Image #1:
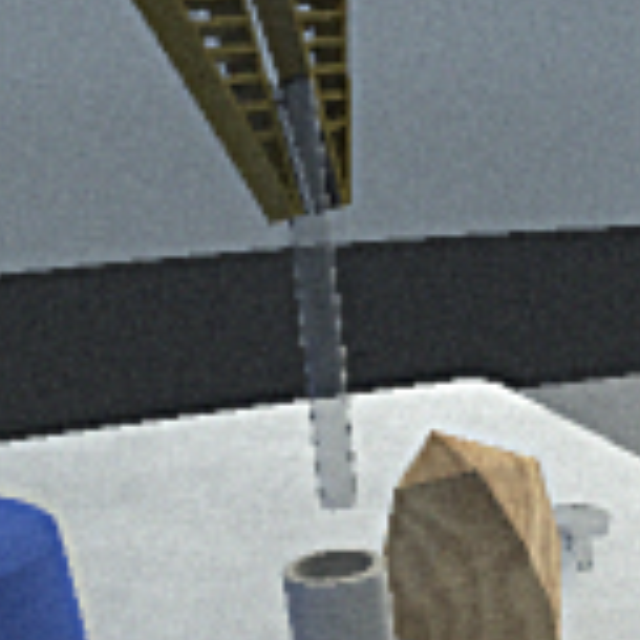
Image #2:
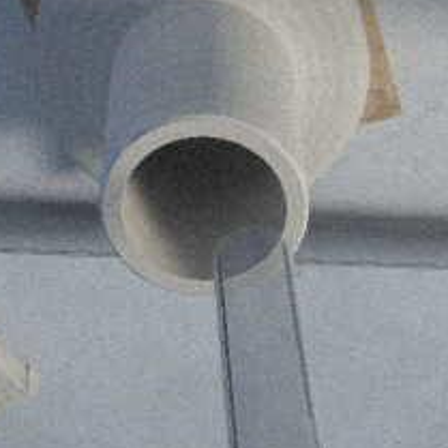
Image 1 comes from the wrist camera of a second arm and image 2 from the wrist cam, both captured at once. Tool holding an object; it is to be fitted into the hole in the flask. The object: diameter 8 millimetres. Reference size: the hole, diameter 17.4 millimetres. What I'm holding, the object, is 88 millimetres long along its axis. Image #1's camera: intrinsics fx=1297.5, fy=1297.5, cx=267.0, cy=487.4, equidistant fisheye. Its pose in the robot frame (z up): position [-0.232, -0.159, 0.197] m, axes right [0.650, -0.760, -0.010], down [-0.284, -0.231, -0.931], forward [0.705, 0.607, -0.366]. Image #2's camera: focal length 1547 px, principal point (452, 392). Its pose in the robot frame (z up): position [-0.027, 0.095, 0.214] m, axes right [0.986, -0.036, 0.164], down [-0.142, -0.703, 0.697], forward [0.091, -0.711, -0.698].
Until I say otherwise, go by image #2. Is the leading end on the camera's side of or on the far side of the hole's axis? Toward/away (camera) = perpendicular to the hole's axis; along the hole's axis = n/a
Camera's side
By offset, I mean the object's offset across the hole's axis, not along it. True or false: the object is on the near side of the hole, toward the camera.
True
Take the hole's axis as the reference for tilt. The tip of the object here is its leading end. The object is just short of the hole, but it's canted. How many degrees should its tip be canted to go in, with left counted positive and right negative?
-2°
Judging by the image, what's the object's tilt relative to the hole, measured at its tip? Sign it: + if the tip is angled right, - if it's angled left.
-2°
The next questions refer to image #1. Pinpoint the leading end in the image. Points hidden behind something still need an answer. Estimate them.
(338, 504)
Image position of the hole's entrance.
(333, 565)
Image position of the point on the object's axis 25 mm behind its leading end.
(327, 388)
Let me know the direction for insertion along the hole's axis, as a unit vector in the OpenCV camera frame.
[0.14, 0.95, 0.29]
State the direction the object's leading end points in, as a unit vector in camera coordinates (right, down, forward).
[0.11, 0.96, 0.27]
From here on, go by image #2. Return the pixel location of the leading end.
(252, 259)
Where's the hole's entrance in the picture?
(204, 210)
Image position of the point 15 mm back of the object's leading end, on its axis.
(263, 344)
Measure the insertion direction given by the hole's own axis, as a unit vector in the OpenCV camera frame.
[-0.13, -0.59, 0.80]
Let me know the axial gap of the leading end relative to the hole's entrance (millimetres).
11.9
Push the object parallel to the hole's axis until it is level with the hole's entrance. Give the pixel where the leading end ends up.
(249, 201)
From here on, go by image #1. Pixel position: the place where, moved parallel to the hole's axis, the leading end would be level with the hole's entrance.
(345, 557)
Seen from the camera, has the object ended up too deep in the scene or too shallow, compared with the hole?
Too deep
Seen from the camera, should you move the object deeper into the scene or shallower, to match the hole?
Shallower
